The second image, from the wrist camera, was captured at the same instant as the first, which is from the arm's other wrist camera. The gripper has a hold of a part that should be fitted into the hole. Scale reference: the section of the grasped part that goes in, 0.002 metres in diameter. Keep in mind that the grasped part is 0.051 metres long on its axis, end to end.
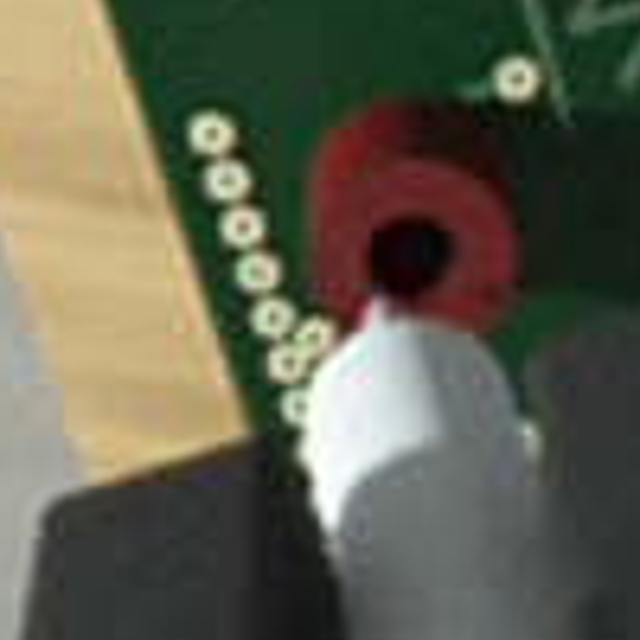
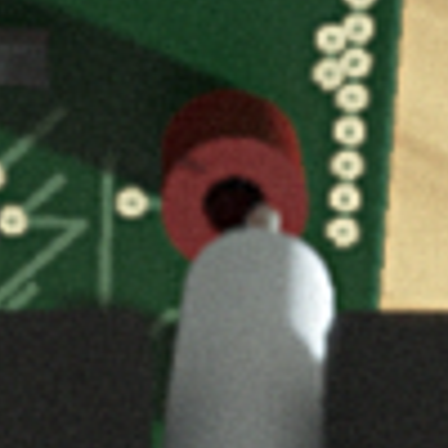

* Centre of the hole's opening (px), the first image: (411, 258)
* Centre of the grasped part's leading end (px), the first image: (380, 301)
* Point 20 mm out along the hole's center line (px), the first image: (421, 423)
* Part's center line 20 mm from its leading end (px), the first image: (422, 460)
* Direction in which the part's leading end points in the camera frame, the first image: [-0.07, -0.31, 0.95]
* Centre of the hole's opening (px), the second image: (234, 206)
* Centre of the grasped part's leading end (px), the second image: (264, 205)
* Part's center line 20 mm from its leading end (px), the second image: (254, 331)
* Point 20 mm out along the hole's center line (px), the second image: (247, 329)
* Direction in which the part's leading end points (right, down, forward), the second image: [0.08, -0.37, 0.93]
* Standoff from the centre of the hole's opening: 2.0 mm
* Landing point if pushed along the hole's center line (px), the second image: (262, 194)
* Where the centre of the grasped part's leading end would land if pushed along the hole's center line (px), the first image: (379, 286)
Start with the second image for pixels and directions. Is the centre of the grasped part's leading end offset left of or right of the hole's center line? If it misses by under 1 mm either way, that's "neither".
Right
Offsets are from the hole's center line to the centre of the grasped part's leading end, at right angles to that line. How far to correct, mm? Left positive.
1.9 mm
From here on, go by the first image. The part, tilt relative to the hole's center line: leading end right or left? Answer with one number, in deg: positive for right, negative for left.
-4
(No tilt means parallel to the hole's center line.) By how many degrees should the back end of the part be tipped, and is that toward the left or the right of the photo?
4°, toward the left.
